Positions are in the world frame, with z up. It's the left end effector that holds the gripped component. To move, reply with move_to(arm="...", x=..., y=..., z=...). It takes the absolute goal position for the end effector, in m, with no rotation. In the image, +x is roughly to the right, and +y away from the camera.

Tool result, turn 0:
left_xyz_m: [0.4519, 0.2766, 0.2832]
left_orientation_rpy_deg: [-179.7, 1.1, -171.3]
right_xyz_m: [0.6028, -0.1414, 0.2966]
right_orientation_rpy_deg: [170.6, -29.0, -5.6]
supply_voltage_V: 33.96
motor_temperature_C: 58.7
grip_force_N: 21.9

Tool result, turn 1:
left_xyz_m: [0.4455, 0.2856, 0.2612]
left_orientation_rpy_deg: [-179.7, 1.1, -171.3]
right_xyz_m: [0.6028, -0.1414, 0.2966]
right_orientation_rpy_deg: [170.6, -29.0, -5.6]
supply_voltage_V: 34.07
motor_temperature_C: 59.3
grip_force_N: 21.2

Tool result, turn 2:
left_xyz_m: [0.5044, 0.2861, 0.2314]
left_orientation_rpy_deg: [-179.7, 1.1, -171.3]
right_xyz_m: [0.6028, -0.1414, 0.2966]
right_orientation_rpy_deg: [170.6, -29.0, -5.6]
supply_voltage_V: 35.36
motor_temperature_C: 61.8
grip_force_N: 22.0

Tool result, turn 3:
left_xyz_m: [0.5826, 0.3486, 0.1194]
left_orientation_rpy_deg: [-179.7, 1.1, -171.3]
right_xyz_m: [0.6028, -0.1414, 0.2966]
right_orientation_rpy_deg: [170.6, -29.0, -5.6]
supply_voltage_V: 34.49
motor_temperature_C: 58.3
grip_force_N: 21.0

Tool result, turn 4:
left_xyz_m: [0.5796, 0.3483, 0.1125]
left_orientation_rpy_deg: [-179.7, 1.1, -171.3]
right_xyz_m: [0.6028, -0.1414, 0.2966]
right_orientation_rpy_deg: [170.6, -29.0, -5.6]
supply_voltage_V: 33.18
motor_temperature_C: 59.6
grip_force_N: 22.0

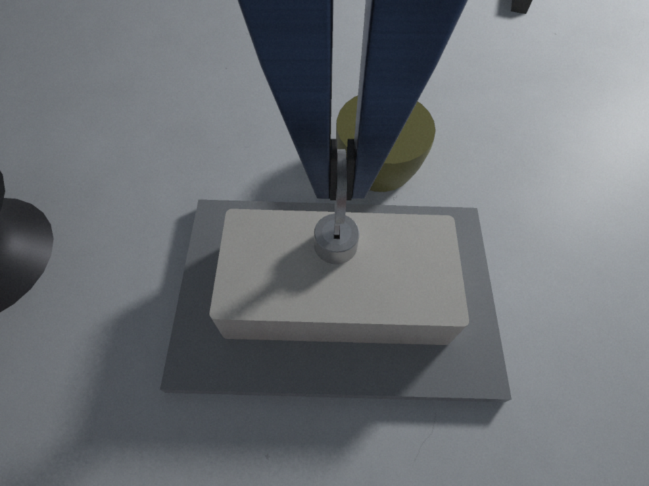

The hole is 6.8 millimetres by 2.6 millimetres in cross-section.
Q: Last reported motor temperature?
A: 59.6 C

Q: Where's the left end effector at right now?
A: [0.5796, 0.3483, 0.1125]
